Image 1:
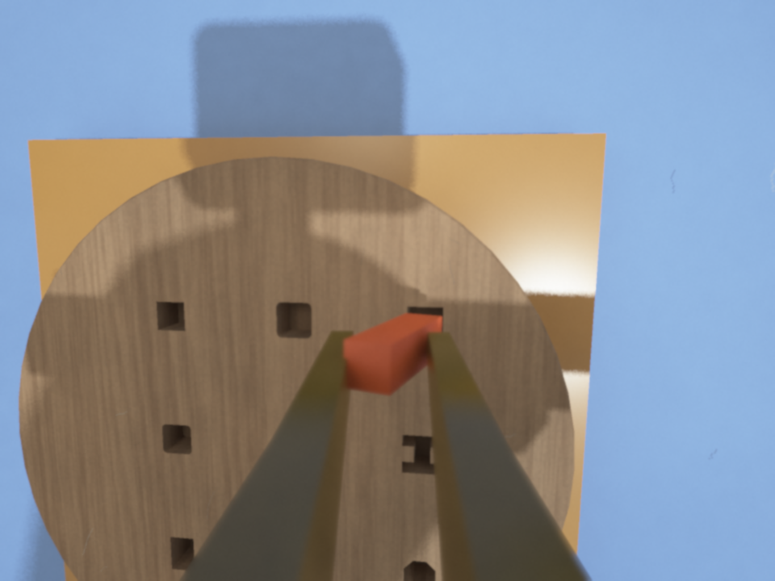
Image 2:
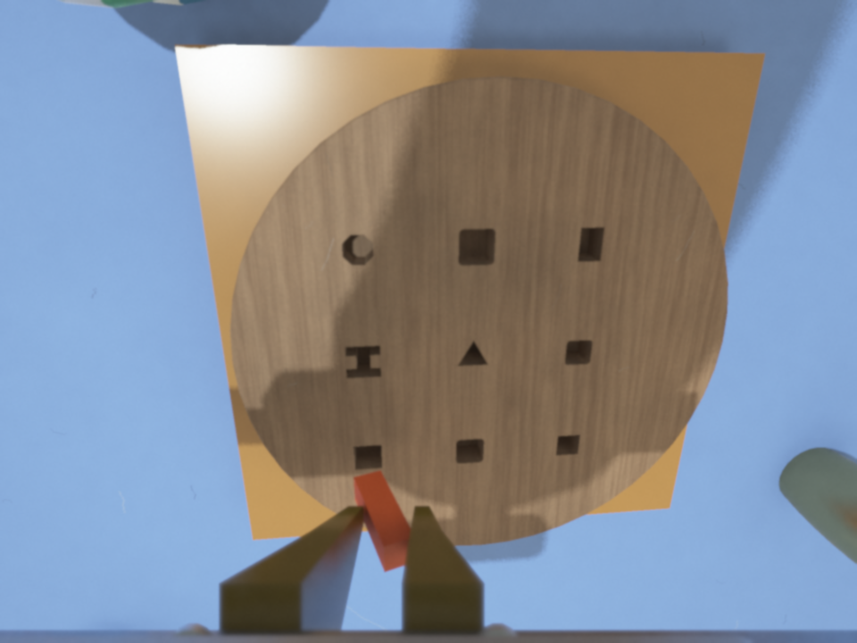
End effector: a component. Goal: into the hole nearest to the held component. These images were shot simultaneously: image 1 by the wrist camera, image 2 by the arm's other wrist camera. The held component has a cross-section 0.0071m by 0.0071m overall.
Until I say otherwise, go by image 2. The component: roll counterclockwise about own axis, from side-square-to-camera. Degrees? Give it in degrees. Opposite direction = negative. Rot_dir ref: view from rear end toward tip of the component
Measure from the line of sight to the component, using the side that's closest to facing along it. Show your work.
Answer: Across its tip, its midline runs from (354, 488) to (381, 481)
Square to the camera, that would run from (355, 491) to (380, 478)
So it's rolled about 17° clockwise
Answer: -17
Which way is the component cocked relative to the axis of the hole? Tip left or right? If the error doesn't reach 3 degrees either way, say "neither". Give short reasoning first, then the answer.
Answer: Tip at (367, 485)
20 mm back along its center line: (393, 540)
If it were straight, that would be at (367, 545)
The difference has a component of 26.2 px right
At about 4.58 px/mm, that's 26.2 / 4.58 = 5.7 mm
Its rear end leans asin(5.7 / 20) = 17° that way, so its tip points left
Answer: Left
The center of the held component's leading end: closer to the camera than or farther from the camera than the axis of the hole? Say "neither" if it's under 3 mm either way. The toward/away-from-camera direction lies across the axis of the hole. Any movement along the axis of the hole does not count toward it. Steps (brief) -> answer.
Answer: Tip at (367, 485), hole at (368, 457)
Gap along the axis ≈ 10.8 mm
Pushed straight in, it lands at (368, 459)
Its miss has a component of 1.7 px farther from the camera
Scale that way ≈ 3.07 px/mm
Offset = 1.7 / 3.07 = 0.6 mm
Answer: neither
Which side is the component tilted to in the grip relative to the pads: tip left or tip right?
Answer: Left
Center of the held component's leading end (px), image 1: (423, 333)
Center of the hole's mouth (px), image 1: (424, 324)
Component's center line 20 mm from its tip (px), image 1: (379, 359)
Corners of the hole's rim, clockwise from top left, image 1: (407, 306), (443, 307), (442, 342), (406, 341)
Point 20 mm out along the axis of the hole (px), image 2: (367, 508)
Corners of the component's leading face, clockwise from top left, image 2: (353, 477), (380, 470), (381, 492), (355, 500)
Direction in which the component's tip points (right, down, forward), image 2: [-0.38, -0.33, 0.86]
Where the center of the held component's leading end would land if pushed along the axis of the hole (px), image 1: (425, 322)
